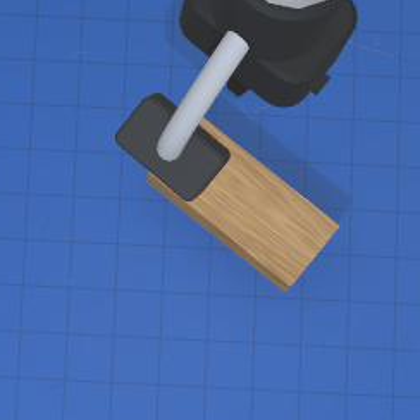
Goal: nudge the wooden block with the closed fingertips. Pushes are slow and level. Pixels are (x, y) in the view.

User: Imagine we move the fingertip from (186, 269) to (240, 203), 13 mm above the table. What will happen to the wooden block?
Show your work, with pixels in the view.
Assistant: In the view, it goes mostly up.
The center of mass is at (241, 203).
The push's line passes through the center of mass.
Pushing up, through the center of mass, slides it with almost no turn.
Answer: It slides along with almost no turn.
